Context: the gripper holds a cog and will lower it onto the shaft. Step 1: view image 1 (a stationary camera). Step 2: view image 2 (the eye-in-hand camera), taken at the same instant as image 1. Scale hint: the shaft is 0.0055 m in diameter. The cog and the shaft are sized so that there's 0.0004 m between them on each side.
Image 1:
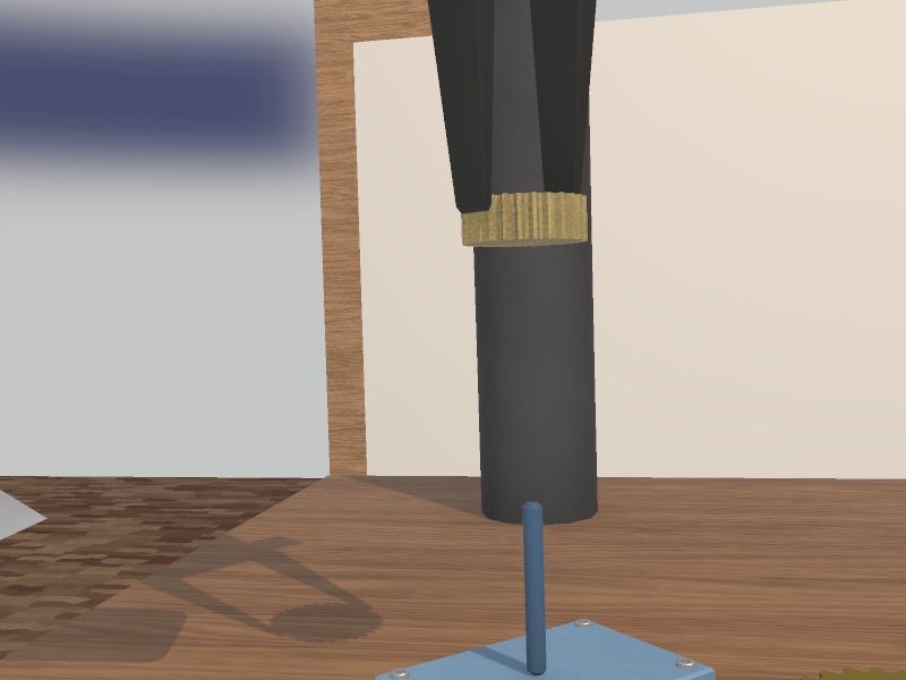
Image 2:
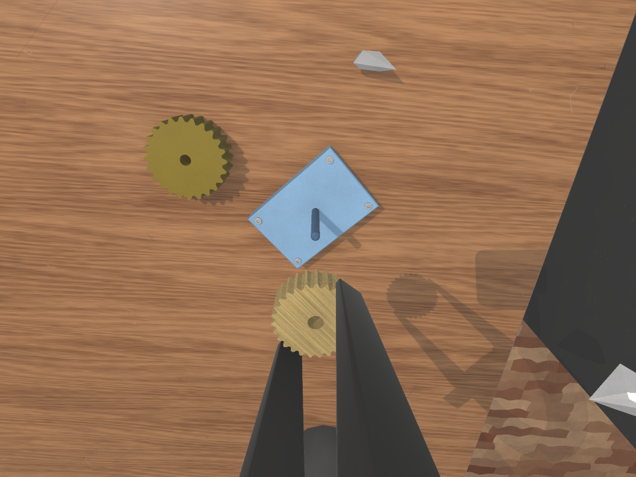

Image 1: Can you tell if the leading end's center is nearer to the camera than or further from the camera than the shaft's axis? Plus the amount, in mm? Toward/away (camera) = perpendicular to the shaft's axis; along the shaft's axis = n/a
nearer, 0.2 mm

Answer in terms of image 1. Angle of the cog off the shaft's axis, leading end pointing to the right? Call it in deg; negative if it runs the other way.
0.1

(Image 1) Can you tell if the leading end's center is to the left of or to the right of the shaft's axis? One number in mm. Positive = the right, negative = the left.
-0.3
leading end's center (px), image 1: [524, 243]
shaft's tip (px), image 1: [532, 502]
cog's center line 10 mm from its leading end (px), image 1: [523, 206]
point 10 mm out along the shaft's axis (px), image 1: [531, 466]
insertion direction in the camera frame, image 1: [0.03, 1.00, 0.04]
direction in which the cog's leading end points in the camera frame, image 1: [0.03, 1.00, 0.04]
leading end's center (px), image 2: [315, 305]
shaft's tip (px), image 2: [315, 237]
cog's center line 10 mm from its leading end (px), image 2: [315, 319]
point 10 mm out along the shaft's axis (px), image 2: [315, 244]
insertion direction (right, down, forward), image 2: [0.00, -0.41, 0.91]
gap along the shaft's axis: 71.5 mm
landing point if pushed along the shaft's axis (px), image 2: [315, 237]
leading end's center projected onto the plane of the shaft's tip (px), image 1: [531, 502]
